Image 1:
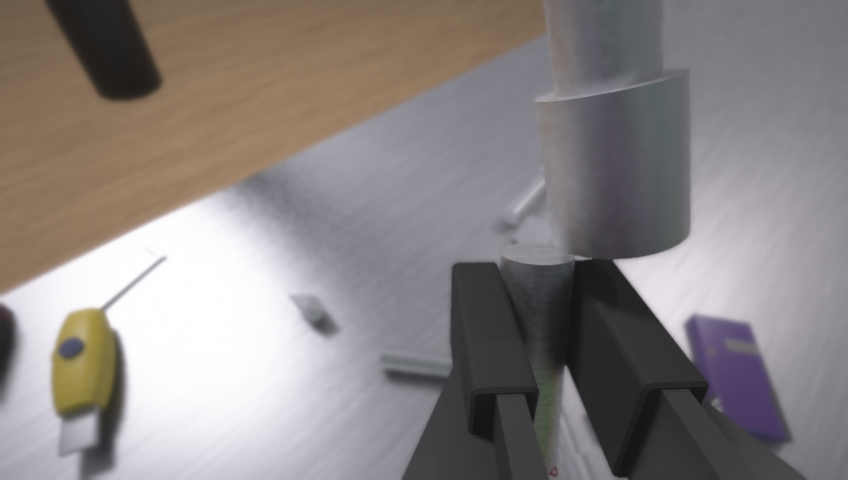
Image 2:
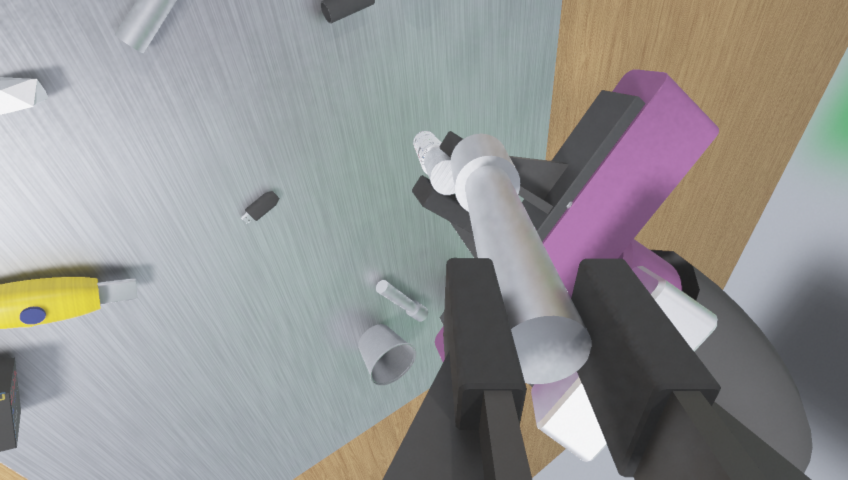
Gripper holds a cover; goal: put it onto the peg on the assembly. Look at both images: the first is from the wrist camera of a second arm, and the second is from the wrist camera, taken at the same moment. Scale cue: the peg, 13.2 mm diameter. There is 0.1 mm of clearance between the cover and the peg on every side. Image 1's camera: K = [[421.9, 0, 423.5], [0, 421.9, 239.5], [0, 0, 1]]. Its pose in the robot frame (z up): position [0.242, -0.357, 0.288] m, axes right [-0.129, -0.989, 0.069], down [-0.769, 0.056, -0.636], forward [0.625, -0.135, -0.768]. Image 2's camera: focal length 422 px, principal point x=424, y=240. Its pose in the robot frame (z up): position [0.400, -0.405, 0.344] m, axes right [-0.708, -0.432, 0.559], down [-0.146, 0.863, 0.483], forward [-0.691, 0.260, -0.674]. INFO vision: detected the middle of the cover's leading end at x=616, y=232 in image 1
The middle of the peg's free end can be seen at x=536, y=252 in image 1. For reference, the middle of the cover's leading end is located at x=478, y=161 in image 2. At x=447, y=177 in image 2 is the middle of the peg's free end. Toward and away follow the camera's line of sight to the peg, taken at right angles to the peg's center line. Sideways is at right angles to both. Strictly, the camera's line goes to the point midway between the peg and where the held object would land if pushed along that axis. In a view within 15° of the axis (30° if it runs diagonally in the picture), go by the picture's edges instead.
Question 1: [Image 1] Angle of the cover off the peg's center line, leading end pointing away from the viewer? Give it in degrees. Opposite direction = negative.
8.2
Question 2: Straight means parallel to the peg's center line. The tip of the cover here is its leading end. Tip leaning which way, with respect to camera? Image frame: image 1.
Away from the camera.
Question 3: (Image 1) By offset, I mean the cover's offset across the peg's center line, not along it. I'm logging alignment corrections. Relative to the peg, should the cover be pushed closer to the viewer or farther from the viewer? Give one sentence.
It should be pushed farther from the viewer.
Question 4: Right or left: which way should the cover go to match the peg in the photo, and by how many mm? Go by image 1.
Left, 12.7 mm
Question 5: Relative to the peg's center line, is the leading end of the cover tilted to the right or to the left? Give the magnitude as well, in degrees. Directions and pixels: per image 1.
Right, 9.5 deg
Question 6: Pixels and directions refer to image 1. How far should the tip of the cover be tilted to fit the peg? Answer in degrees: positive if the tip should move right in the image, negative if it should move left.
-9.5°
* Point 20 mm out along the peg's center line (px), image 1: x=543, y=139
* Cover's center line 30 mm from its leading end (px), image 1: x=603, y=37
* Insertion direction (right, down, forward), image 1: [0.02, 0.96, 0.28]
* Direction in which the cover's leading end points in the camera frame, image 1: [0.22, 0.91, 0.34]
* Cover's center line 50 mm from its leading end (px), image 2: x=501, y=226
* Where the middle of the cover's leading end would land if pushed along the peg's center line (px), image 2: x=476, y=159
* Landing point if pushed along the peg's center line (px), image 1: x=613, y=261
